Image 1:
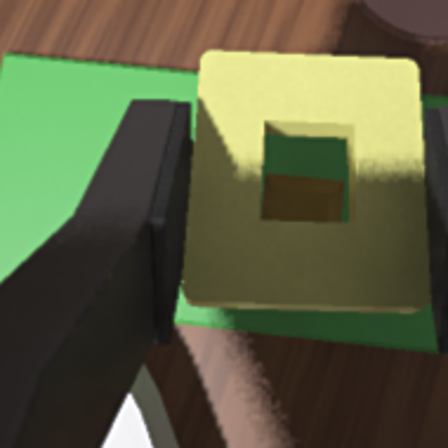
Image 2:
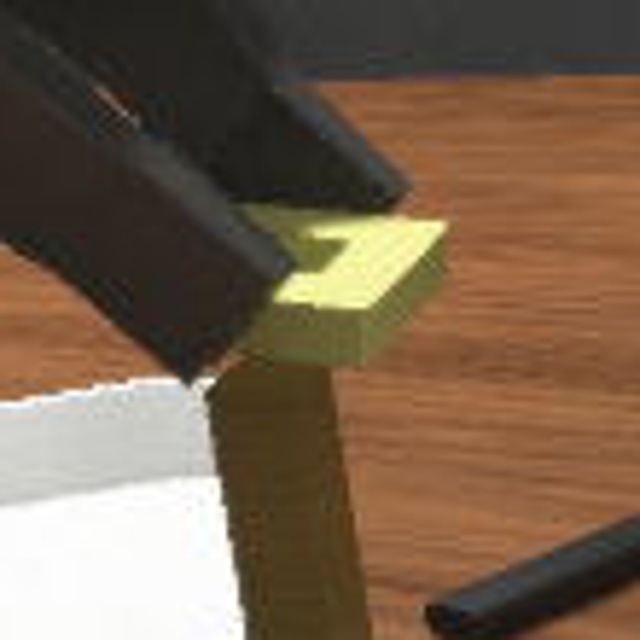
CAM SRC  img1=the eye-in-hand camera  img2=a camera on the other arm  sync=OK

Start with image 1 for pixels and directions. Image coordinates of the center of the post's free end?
(301, 220)
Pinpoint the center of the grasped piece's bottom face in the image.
(304, 182)
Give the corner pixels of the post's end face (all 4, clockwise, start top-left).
(276, 187), (330, 193), (326, 254), (270, 248)
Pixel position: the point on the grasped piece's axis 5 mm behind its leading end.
(307, 173)
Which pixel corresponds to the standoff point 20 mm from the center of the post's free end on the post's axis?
(300, 223)
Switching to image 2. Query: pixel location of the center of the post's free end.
(263, 362)
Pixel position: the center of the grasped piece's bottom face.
(291, 310)
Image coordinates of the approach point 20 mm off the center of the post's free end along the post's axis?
(234, 182)
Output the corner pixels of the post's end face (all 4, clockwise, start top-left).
(221, 371), (249, 353), (306, 352), (278, 370)
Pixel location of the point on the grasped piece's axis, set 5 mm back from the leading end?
(289, 266)
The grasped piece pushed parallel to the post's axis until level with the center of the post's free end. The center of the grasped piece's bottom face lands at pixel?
(299, 361)
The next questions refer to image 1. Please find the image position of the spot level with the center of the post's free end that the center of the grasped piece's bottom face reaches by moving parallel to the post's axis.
(304, 183)
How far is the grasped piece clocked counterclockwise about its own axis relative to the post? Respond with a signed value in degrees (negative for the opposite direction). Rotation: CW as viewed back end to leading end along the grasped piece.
4.1
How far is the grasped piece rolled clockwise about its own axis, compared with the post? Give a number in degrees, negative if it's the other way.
-4.1
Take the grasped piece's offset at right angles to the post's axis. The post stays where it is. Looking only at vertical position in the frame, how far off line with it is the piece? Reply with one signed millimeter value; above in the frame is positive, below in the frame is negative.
+4 mm
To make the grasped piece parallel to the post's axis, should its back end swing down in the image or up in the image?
Down
